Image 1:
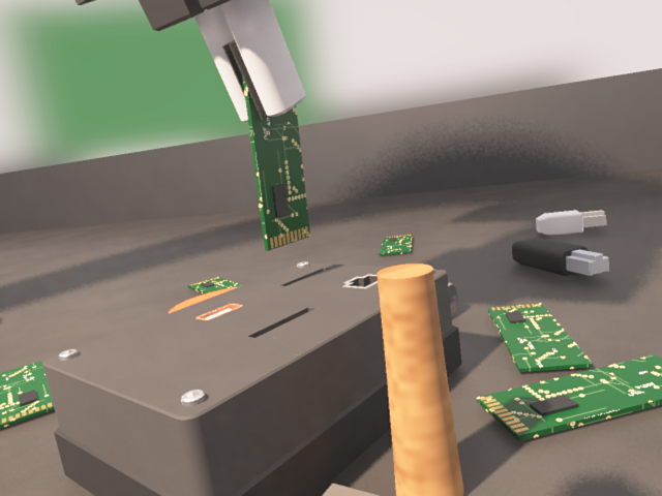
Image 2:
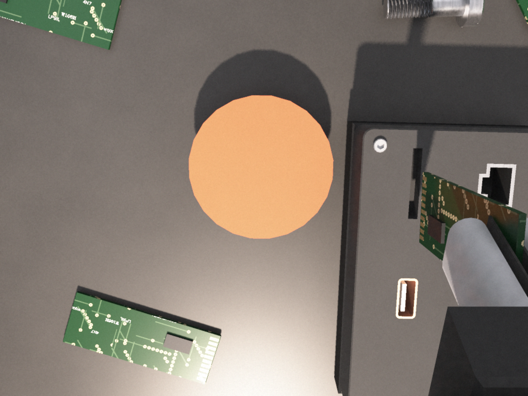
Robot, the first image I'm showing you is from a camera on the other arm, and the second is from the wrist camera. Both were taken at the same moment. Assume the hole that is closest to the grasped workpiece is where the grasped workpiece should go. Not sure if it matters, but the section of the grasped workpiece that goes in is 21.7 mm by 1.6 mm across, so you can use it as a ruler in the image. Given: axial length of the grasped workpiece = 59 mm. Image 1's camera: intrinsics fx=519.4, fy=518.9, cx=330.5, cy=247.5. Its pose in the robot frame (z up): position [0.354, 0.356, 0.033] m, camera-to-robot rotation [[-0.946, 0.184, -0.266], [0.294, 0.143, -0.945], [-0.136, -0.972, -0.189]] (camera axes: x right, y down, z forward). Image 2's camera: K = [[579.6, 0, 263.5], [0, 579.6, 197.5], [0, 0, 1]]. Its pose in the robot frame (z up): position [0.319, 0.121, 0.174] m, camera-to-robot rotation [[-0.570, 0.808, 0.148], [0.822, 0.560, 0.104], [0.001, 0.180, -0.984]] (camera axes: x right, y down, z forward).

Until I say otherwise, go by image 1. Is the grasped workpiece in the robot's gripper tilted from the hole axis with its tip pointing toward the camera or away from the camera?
away
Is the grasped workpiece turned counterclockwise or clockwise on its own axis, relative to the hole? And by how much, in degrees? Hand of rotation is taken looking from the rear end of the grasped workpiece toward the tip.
counterclockwise, 1°
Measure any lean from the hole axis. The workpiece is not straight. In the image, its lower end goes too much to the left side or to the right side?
left
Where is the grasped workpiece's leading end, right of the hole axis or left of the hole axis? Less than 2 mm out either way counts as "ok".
left
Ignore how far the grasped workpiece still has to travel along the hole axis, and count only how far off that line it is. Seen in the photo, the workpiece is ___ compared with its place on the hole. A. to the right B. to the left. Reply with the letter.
B
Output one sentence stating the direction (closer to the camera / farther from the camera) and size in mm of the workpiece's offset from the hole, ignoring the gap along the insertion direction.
The workpiece is 3.1 mm closer to the camera.
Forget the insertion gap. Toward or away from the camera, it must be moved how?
Away from the camera
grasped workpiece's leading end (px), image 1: x=288, y=243
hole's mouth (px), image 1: x=305, y=276
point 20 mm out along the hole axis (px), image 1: x=297, y=221
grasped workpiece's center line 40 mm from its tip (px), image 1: x=274, y=125
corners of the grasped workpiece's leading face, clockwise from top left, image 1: x=265, y=250, x=307, y=236, x=310, y=236, x=268, y=251
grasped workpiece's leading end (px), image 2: x=423, y=207
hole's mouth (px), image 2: x=415, y=184
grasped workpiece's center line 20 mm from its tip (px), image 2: x=447, y=222
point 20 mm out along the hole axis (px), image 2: x=433, y=194
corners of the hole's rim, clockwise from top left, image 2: x=413, y=148, x=422, y=148, x=417, y=219, x=408, y=218
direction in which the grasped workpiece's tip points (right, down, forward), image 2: [-0.05, -0.19, 0.98]
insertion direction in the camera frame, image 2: [0.00, -0.18, 0.98]
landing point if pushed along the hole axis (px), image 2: x=412, y=199
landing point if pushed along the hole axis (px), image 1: x=294, y=280
